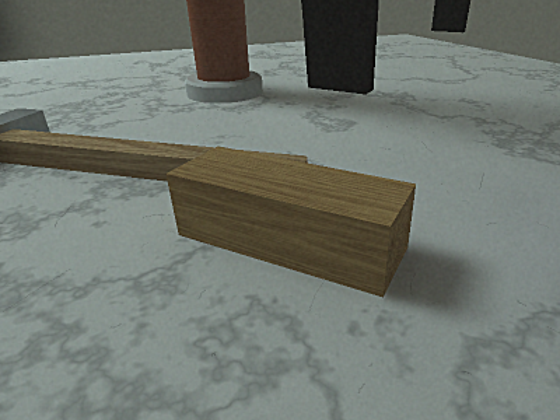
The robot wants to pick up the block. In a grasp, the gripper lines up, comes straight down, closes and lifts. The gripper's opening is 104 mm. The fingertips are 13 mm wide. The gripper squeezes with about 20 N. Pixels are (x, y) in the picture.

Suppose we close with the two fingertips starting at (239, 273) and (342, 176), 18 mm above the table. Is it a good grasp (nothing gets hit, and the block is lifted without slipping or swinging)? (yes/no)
yes
